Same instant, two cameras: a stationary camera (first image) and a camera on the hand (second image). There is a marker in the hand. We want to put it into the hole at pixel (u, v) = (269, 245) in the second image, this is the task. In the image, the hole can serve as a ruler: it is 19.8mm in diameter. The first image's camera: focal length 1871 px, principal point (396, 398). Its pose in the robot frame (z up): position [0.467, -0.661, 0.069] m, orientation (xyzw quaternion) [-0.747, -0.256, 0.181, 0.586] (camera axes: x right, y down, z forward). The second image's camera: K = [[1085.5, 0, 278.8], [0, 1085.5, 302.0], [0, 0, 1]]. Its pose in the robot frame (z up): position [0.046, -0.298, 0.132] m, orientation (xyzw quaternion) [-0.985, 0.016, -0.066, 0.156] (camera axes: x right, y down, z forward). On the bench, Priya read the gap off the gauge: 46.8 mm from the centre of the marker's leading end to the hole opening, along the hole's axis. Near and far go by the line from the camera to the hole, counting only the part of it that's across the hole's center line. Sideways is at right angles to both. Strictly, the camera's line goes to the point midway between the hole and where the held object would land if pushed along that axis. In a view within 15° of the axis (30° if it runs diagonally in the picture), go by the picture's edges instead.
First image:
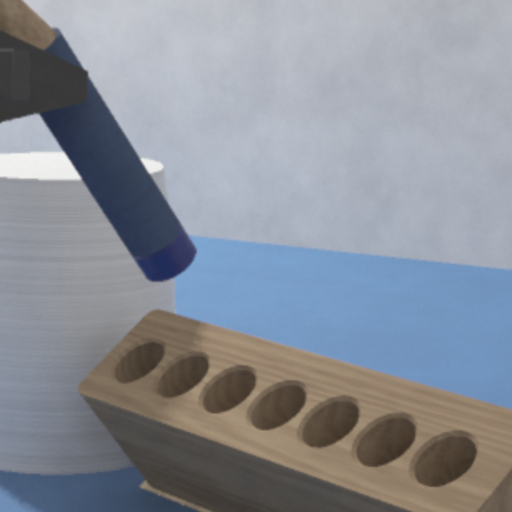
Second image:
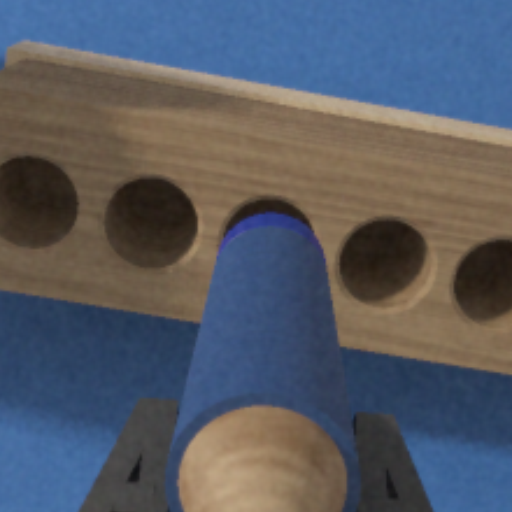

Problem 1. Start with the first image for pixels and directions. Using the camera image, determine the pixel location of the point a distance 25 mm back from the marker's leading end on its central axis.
(132, 202)

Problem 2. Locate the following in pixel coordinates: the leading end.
(172, 264)

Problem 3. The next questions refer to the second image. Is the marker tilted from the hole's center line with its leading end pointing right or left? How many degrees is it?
1° right

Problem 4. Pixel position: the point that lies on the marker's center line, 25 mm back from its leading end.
(269, 308)

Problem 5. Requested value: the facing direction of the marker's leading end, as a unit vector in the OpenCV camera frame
[0.00, -0.28, 0.96]

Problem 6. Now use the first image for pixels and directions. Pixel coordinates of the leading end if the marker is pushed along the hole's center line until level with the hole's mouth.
(242, 368)

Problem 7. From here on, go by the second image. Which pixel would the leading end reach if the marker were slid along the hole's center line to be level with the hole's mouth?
(268, 201)

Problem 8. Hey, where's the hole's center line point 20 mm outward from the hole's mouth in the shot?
(270, 273)

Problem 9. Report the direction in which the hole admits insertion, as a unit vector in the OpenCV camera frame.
[-0.02, -0.32, 0.95]

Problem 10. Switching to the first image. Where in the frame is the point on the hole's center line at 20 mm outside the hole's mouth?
(198, 346)

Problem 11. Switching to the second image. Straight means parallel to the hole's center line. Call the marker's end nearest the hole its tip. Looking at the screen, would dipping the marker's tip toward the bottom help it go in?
No

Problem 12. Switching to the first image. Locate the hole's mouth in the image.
(227, 389)

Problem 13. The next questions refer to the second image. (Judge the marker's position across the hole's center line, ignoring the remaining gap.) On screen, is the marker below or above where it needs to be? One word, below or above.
above

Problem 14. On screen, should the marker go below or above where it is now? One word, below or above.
below

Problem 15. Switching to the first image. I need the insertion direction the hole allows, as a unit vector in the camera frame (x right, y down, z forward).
[0.42, 0.68, 0.60]

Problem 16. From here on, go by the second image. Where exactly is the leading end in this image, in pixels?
(270, 265)

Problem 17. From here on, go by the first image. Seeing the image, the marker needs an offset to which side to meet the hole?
The left

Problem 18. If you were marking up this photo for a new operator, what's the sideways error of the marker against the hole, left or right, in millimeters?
Right, 7.8 mm

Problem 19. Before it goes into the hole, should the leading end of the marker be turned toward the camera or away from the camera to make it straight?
away
